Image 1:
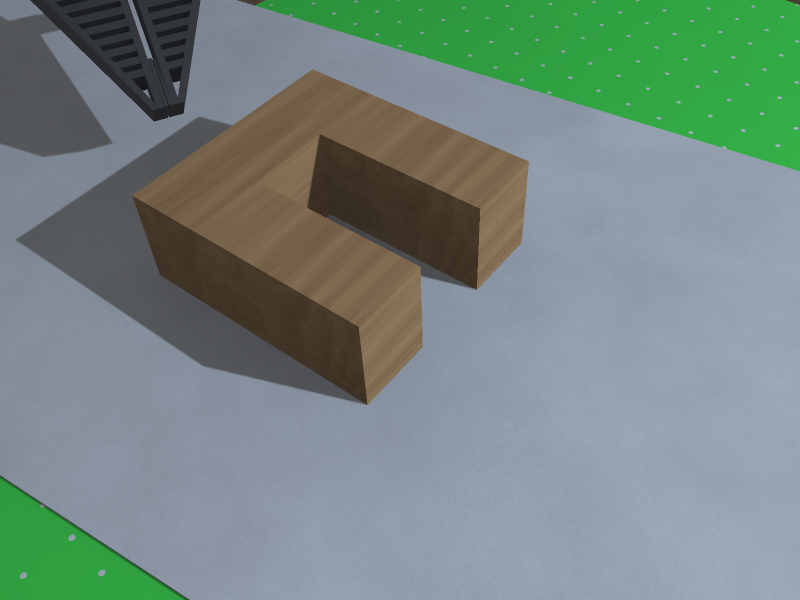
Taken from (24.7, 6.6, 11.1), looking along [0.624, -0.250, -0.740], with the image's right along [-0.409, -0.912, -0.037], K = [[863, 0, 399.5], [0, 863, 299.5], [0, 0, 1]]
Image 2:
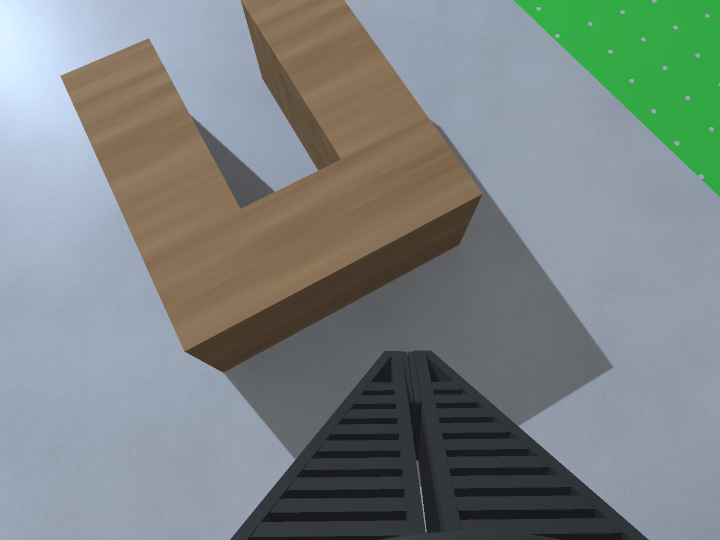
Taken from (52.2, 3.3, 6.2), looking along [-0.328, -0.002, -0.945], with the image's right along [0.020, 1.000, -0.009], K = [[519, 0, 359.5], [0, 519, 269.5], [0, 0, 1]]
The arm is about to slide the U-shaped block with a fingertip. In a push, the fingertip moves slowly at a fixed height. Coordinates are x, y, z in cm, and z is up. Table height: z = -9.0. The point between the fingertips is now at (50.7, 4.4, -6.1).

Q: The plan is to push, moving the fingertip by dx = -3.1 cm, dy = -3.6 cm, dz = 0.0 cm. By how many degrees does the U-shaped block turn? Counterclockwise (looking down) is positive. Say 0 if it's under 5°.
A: -14

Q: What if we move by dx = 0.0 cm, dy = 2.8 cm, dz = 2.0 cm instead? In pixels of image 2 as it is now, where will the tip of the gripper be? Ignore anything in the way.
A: (554, 363)

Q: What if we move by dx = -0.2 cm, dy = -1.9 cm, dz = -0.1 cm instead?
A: (326, 373)

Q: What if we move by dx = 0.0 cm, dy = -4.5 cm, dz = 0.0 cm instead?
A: (213, 383)

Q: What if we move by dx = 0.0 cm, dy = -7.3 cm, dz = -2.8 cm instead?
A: (140, 397)
